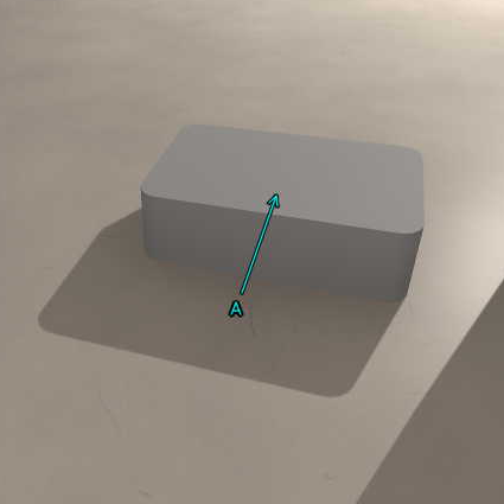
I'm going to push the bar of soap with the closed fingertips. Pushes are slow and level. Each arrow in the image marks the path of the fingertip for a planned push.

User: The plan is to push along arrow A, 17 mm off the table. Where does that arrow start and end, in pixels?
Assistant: From [241, 293] to [276, 195]

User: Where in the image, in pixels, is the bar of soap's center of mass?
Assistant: [282, 202]

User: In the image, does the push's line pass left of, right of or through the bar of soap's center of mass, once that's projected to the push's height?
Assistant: Through it

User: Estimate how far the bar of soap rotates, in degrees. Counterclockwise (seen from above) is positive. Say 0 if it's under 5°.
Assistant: 0
